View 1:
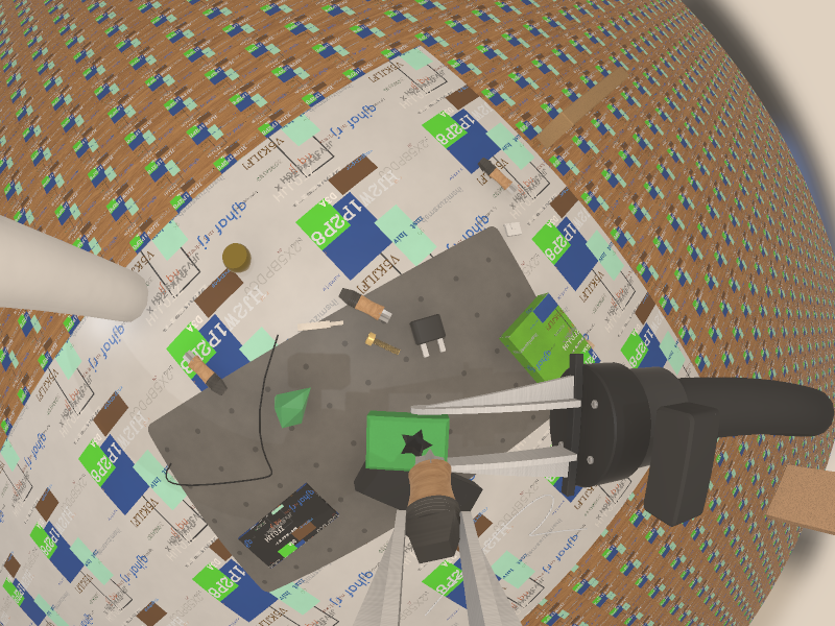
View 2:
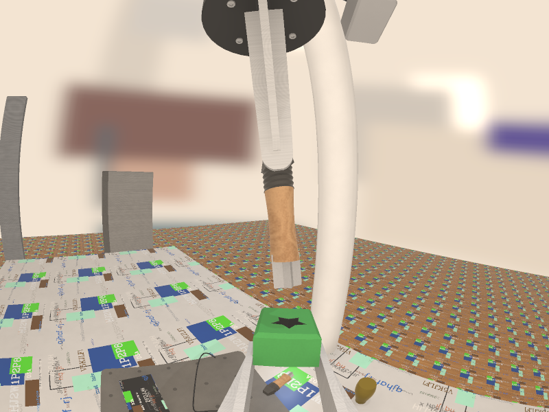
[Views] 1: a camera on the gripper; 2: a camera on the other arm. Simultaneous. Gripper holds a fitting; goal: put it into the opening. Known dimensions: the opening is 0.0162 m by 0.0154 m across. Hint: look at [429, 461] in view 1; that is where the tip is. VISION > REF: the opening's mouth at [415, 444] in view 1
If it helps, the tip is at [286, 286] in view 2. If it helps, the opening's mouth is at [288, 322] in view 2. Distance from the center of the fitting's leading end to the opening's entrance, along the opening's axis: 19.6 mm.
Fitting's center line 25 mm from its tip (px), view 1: [430, 487]
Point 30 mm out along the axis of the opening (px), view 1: [414, 463]
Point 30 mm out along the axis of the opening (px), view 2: [291, 261]
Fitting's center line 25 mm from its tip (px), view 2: [282, 230]
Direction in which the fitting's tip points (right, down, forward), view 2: [0.08, 0.99, -0.12]
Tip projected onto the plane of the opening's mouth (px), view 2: [284, 326]
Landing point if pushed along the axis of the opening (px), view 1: [428, 449]
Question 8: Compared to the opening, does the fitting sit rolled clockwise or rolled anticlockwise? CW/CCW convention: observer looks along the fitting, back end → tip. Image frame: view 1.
Anticlockwise
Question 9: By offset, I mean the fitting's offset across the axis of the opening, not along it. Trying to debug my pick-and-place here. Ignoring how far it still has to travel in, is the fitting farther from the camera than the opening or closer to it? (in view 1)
Farther
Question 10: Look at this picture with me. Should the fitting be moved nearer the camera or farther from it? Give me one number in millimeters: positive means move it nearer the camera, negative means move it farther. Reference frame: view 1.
+2 mm
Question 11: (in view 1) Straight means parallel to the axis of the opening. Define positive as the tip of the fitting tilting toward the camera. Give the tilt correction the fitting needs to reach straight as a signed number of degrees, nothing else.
-7.0
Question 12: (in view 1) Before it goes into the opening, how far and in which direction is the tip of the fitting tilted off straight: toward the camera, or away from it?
7.0° toward the camera
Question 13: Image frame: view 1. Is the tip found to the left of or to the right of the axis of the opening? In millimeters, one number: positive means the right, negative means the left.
+6
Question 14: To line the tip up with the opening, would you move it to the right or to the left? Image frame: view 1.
Left
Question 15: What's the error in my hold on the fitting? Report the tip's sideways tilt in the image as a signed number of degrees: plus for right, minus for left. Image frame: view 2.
7.0°
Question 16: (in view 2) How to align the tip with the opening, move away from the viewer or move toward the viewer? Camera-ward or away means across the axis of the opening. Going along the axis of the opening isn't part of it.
Away
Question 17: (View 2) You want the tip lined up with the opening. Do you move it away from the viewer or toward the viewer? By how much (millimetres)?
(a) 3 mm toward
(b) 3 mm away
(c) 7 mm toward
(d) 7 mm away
d
